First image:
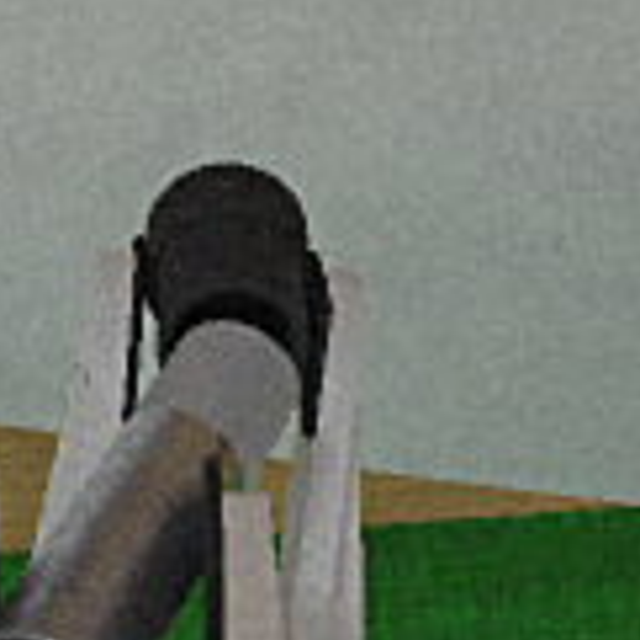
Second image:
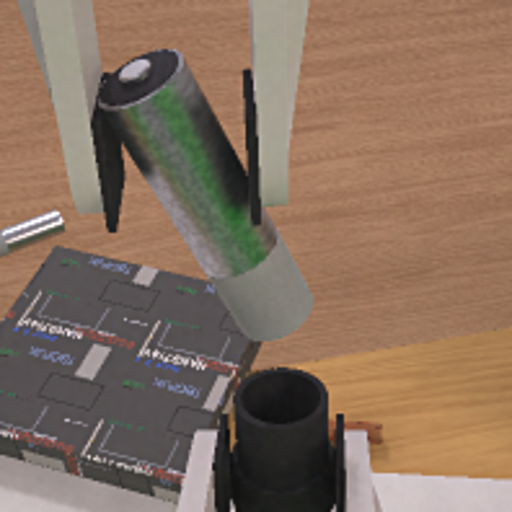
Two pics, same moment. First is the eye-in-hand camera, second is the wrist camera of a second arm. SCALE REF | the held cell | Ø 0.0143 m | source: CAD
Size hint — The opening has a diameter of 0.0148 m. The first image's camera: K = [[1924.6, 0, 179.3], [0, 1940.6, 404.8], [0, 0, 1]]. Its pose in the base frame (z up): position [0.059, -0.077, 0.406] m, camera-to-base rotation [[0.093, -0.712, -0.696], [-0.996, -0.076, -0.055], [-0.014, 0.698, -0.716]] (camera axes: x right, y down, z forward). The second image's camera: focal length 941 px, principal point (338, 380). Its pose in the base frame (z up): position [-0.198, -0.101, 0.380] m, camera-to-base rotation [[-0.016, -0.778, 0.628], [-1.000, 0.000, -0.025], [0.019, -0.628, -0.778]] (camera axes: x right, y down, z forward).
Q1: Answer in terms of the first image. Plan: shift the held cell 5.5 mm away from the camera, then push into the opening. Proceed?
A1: Not yet. Tilt the held cell's tail end 23° right and 4° toward the camera, pivoting on its tip. Then make that move, and guide it straight in.
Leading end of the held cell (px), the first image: (238, 375)
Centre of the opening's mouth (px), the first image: (232, 348)
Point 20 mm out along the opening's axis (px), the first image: (237, 445)
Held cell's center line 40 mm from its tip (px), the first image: (83, 621)
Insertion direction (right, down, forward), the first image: [-0.01, -0.54, 0.84]
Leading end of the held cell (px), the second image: (277, 313)
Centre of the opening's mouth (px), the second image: (280, 397)
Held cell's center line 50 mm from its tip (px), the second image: (138, 76)
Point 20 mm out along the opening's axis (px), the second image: (278, 308)
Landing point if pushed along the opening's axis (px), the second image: (279, 378)
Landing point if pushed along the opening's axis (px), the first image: (234, 305)
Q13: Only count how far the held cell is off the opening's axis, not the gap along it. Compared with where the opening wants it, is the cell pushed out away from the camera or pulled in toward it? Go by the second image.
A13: Pushed out
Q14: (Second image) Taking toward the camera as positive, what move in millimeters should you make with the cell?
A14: 5.5 mm
